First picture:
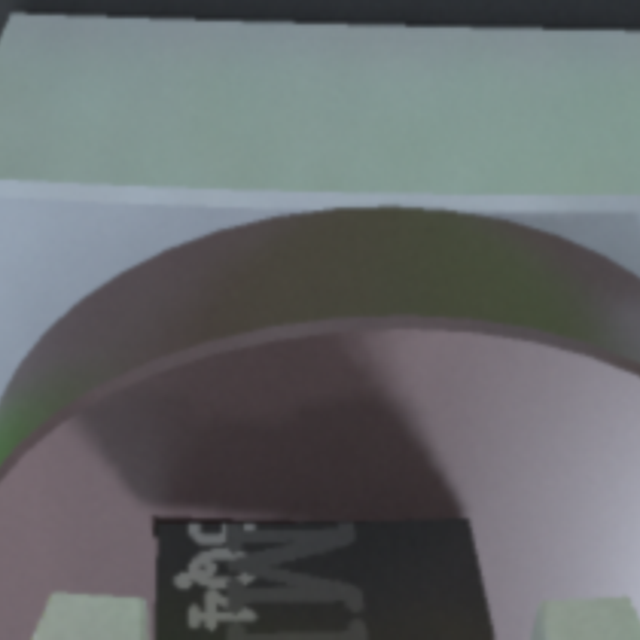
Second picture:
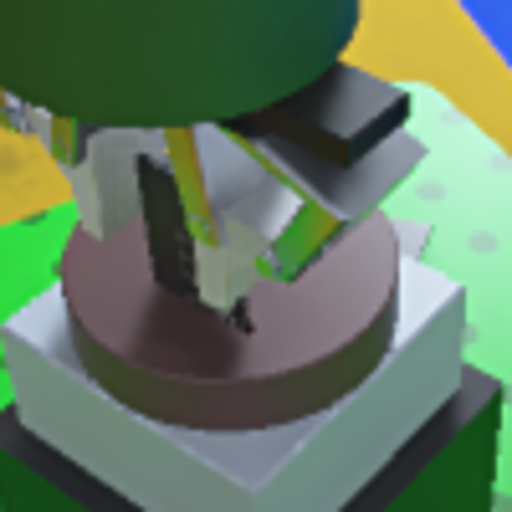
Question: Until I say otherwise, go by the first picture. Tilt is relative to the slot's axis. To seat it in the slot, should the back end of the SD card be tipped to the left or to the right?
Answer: left
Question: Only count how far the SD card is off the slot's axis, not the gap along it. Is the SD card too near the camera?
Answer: Yes
